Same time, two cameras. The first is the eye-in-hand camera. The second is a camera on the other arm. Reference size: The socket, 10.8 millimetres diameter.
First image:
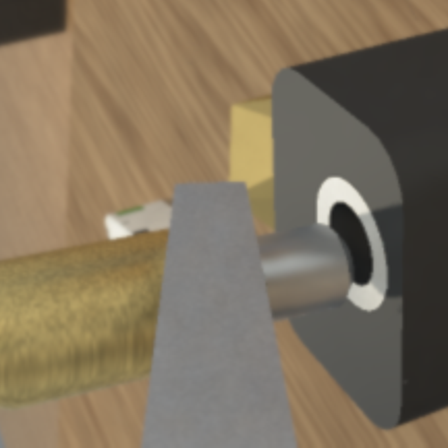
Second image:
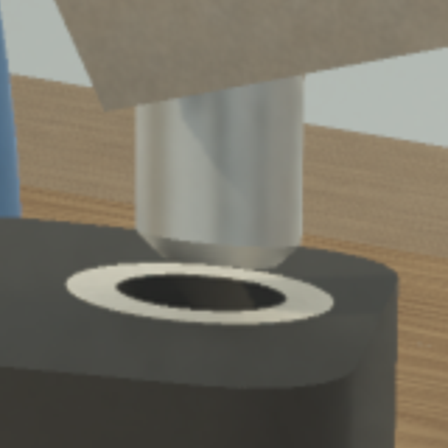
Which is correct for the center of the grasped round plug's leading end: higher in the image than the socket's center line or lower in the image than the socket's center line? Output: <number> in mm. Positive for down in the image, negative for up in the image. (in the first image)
1.8
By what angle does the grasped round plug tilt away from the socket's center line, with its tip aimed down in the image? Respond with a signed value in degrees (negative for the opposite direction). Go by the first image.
5
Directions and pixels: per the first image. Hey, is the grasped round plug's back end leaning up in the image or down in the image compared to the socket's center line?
up
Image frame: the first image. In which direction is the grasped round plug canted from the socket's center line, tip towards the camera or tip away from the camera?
away
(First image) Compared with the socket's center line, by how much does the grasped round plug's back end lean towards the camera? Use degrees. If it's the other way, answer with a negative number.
4
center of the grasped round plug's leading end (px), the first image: (338, 263)
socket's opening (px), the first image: (350, 243)
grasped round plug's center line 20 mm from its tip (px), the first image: (189, 295)
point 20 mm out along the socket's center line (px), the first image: (203, 289)
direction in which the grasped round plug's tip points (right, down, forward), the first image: [0.90, -0.09, 0.42]
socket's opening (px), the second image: (201, 293)
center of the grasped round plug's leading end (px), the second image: (219, 260)
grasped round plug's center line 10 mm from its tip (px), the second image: (220, 101)
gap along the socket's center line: 2.5 mm
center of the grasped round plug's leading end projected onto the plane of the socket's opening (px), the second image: (219, 299)
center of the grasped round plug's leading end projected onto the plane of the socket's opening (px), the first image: (356, 257)
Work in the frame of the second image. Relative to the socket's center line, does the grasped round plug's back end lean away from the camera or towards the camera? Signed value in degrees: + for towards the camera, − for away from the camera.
-6
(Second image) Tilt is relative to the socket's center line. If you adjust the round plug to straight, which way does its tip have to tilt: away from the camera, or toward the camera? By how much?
Away from the camera, 6 degrees
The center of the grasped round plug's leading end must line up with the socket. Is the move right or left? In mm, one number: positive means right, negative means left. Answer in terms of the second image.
-1.1
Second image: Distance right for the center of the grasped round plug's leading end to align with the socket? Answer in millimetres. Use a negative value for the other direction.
-1.1
